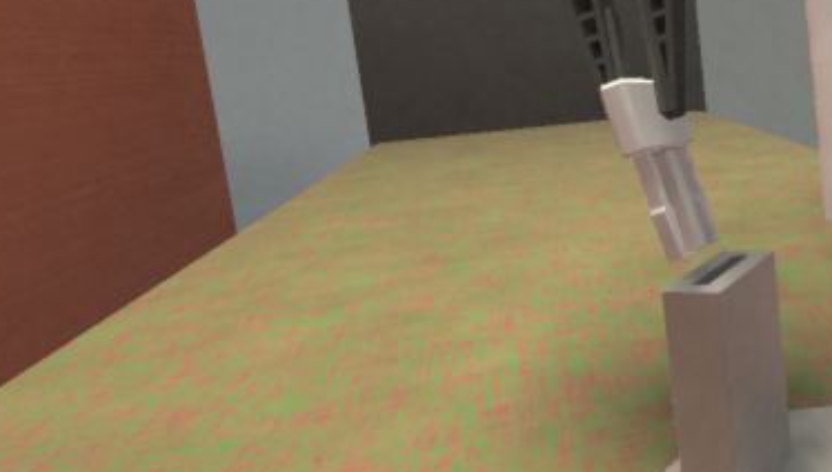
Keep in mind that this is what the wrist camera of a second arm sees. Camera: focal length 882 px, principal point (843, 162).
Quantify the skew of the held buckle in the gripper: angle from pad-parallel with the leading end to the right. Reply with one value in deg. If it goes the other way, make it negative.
0
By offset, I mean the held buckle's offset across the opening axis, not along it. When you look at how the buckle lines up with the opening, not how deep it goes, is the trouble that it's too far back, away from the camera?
No
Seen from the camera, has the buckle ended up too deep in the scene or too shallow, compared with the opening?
Too shallow
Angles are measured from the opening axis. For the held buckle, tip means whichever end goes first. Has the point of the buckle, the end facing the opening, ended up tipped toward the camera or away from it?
Toward the camera
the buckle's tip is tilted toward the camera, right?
yes
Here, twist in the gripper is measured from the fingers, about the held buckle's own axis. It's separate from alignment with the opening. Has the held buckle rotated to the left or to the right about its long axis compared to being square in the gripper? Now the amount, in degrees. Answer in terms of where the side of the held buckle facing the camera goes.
4° left
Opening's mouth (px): (721, 269)
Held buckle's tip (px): (696, 251)
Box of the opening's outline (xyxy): [691, 255, 749, 285]
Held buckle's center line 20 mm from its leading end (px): (671, 180)
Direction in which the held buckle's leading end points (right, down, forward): [0.32, 0.95, 0.01]
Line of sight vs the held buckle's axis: 87°
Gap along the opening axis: 9.1 mm
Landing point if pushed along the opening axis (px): (699, 284)
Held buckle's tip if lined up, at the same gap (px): (718, 238)
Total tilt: 17°
